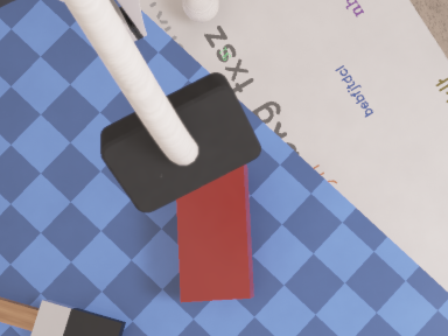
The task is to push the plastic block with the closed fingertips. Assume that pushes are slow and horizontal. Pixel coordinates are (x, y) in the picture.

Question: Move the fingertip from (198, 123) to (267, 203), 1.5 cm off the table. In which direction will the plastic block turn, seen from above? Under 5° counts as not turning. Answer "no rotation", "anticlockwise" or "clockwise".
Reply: clockwise
